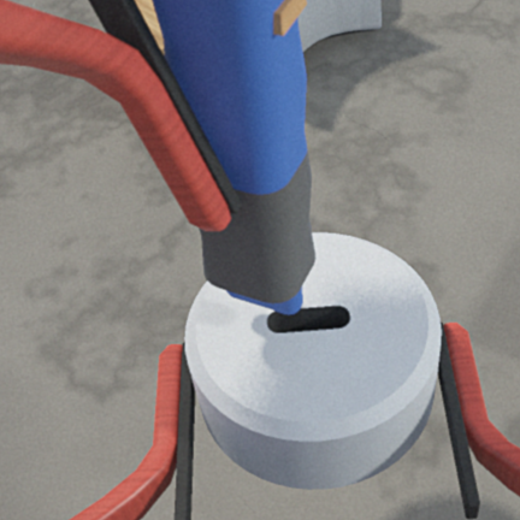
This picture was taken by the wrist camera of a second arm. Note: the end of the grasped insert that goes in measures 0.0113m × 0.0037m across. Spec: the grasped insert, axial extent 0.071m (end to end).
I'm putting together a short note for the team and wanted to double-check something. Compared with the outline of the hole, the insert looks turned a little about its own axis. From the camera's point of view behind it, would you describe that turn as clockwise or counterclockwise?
Clockwise
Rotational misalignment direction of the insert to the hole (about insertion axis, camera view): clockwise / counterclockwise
clockwise
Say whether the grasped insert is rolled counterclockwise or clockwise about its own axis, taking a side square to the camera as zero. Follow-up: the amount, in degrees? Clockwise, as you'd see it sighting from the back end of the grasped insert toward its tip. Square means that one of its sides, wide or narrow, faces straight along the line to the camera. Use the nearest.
30 degrees clockwise
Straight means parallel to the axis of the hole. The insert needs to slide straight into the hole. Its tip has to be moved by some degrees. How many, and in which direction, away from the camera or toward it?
2 degrees, away from the camera.
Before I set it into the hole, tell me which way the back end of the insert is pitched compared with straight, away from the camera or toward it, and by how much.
Away from the camera by 2°
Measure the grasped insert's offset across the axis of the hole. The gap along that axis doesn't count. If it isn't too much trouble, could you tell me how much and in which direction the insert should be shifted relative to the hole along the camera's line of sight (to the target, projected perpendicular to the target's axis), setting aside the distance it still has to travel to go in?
1 mm toward the camera
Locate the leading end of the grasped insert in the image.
(264, 296)
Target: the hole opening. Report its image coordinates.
(308, 319)
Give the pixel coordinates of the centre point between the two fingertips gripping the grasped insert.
(250, 174)
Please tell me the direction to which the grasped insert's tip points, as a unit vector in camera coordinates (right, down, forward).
[0.05, 0.64, 0.76]
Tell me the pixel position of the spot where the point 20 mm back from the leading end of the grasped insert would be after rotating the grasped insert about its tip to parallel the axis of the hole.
(249, 194)
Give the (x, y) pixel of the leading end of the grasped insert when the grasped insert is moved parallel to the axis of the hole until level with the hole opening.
(267, 319)
